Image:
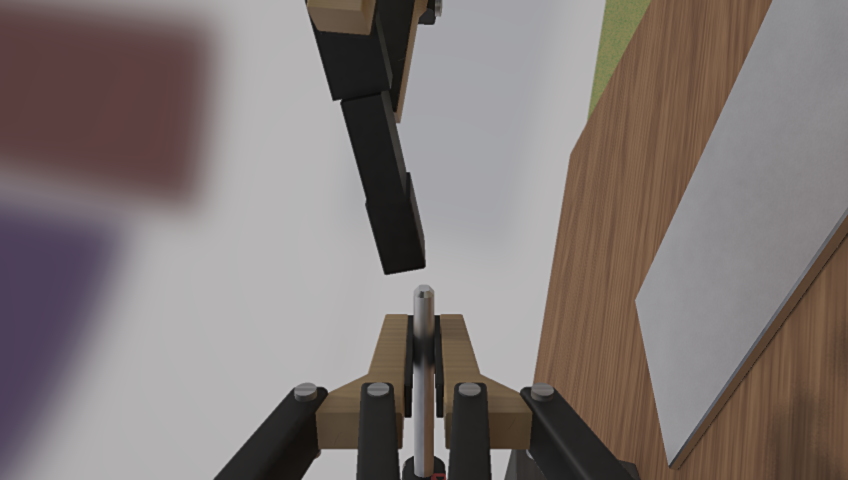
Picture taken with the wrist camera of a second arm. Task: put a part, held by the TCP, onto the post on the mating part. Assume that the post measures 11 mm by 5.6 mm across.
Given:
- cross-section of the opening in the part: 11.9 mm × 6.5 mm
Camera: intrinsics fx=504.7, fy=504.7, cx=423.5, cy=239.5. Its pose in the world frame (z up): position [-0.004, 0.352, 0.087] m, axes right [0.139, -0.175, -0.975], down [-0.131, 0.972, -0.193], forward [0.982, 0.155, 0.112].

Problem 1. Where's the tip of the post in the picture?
(423, 287)
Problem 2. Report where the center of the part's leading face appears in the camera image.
(405, 255)
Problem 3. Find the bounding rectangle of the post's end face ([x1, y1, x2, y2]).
[418, 284, 429, 291]
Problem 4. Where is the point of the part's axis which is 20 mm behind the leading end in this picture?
(387, 181)
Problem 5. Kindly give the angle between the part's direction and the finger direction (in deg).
43
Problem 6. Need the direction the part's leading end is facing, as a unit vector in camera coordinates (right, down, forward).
[0.19, 0.86, 0.48]
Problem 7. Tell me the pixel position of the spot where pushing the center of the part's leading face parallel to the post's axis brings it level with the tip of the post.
(405, 295)
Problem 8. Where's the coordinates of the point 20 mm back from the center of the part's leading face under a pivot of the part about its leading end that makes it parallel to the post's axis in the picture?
(405, 174)
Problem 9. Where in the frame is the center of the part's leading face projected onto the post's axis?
(423, 250)
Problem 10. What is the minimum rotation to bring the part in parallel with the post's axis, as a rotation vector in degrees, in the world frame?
[8, 4, 22]
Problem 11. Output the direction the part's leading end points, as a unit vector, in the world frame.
[0.39, 0.87, -0.30]
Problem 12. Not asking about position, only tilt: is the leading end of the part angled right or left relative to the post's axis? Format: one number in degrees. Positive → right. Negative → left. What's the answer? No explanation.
+11
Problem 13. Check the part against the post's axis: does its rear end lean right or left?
left
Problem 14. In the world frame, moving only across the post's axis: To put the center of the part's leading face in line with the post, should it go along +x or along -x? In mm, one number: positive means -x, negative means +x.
-10
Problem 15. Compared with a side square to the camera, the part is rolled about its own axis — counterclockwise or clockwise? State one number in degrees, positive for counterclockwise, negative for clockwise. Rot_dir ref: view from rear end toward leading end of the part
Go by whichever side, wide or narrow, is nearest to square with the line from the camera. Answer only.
-8
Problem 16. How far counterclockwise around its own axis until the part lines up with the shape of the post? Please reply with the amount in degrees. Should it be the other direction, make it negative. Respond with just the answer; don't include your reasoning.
+1
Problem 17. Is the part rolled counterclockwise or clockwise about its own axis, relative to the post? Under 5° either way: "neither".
neither
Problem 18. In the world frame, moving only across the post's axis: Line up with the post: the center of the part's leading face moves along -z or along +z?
-z
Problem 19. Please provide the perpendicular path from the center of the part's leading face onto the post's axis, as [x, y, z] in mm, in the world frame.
[9.5, -0.6, -3.2]
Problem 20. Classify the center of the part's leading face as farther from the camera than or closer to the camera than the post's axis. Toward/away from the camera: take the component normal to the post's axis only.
closer
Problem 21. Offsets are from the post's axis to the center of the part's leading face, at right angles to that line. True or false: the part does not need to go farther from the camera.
False
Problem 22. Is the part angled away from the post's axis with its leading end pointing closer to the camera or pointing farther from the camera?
farther
